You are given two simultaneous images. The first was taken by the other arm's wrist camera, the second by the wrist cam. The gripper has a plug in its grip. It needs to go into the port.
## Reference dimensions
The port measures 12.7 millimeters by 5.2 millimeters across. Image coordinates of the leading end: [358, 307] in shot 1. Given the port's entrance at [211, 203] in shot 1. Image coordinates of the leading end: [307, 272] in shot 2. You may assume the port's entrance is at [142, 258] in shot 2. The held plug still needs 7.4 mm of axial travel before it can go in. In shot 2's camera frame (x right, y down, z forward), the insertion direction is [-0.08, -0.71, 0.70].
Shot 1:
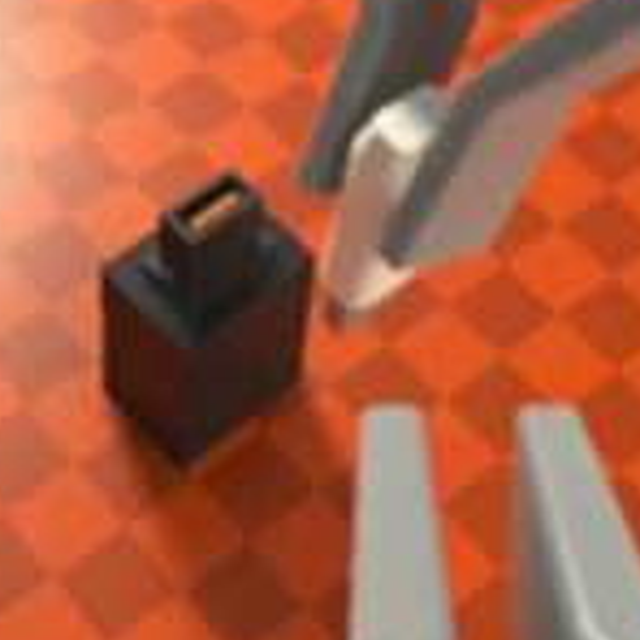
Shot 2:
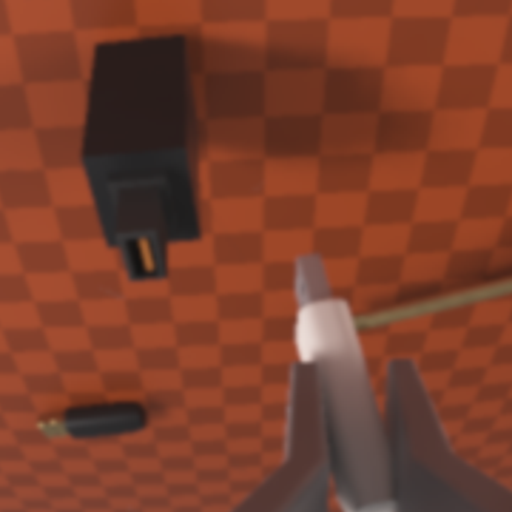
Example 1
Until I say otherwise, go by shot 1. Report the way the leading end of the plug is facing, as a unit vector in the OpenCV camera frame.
[-0.12, 0.61, 0.79]
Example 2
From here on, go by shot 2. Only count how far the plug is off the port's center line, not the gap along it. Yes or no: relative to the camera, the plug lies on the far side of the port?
No
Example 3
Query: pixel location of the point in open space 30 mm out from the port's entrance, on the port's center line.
[140, 384]
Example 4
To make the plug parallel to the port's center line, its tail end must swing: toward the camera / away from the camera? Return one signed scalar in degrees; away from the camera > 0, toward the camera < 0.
-0.9
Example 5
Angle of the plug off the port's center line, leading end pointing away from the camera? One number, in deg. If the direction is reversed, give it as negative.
-0.9
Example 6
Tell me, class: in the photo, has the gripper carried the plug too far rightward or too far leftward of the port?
It has carried it too far rightward.
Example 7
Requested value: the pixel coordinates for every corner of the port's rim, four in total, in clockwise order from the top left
[124, 239], [150, 237], [159, 276], [135, 278]
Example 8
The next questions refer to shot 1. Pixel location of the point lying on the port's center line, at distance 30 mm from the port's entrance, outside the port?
[217, 84]
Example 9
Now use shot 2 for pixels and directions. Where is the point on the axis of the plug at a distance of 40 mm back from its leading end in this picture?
[357, 452]
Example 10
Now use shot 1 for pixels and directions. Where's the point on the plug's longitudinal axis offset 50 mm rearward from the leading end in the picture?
[415, 125]
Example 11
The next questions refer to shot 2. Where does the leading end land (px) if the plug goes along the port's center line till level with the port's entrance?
[303, 244]
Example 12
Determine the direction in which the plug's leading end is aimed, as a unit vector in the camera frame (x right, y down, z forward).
[-0.19, -0.71, 0.67]
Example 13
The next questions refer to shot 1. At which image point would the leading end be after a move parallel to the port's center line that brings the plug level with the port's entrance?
[354, 334]
